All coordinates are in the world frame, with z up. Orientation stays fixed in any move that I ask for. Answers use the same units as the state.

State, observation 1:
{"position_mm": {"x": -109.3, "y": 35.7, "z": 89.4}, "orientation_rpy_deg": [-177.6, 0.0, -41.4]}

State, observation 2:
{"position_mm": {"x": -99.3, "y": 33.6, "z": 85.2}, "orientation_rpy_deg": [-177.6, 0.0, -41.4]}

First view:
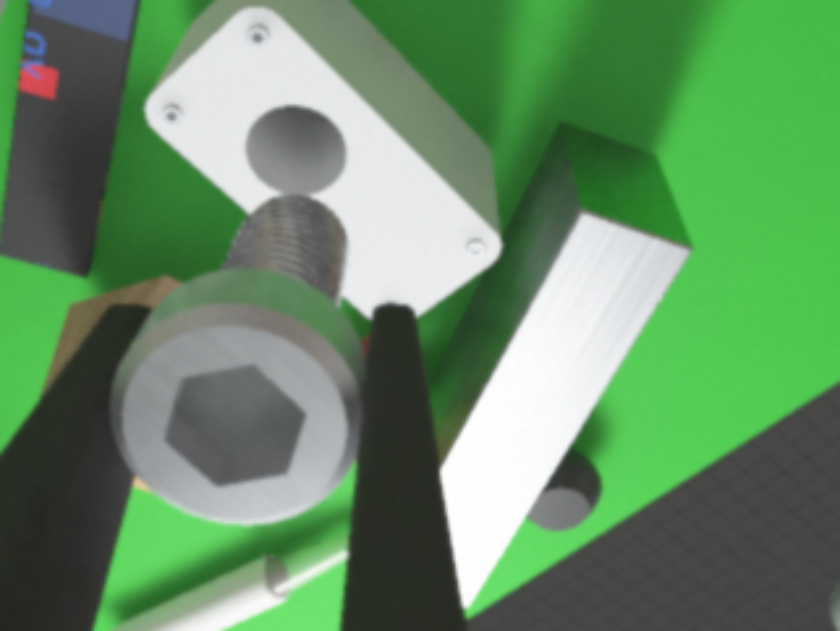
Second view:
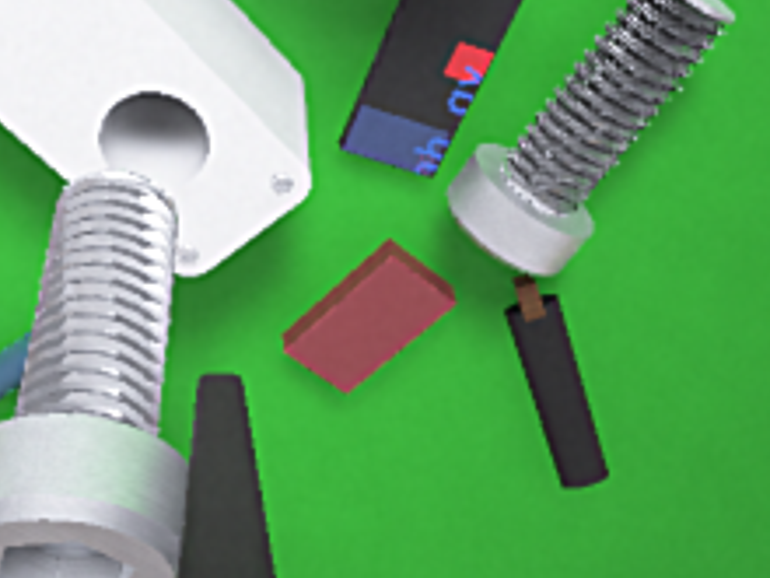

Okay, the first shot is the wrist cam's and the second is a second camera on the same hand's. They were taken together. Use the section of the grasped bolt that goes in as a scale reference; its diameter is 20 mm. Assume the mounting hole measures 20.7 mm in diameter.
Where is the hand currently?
{"x": -99.3, "y": 33.6, "z": 85.2}

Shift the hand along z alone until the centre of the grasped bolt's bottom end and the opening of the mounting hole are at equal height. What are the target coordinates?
{"x": -99.3, "y": 33.6, "z": 55.8}

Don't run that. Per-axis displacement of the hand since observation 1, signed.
{"x": 10.0, "y": -2.1, "z": -4.2}

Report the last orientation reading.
[-177.6, 0.0, -41.4]
